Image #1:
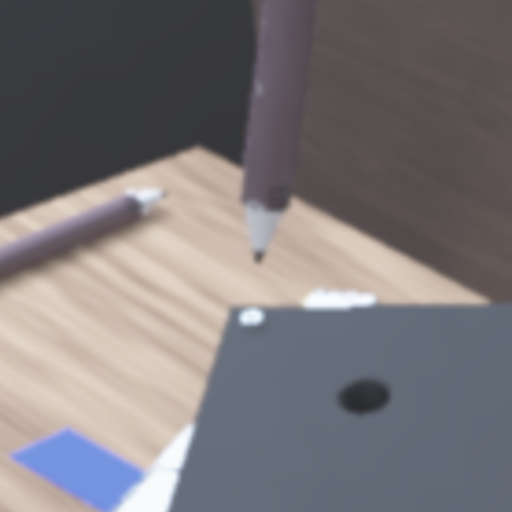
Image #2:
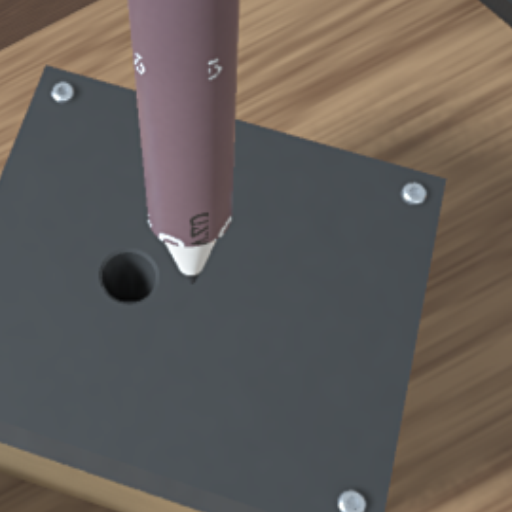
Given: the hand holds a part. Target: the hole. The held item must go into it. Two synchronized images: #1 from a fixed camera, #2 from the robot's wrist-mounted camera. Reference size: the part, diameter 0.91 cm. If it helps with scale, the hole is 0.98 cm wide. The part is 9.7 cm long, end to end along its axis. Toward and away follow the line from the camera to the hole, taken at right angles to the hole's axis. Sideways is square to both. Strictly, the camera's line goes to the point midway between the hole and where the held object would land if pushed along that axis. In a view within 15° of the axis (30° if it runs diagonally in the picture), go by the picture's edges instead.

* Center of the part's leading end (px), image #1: (257, 263)
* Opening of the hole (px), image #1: (365, 396)
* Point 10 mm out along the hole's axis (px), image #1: (357, 354)
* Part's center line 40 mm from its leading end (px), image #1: (284, 54)
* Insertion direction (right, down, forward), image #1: [0.10, 0.75, 0.65]
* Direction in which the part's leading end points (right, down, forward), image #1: [-0.16, 0.87, 0.46]
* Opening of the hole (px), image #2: (129, 276)
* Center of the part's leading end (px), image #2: (191, 281)
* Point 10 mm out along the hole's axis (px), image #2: (134, 254)
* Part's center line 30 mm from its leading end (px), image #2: (185, 82)
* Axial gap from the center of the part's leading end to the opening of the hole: 38 mm
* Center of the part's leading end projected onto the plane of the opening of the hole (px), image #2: (153, 357)
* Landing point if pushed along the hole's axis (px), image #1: (289, 424)
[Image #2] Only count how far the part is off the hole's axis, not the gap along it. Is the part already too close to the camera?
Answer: Yes
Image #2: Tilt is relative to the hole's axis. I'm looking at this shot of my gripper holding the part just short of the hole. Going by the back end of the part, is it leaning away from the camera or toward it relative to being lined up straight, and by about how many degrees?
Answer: Away from the camera, 13°
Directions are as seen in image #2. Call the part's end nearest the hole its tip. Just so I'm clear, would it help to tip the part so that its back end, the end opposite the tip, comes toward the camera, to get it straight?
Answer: Yes
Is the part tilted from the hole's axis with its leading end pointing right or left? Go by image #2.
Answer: Right
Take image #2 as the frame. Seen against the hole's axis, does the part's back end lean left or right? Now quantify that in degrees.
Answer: Left, 15 degrees
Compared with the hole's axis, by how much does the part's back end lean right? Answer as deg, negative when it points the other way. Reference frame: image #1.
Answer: 17
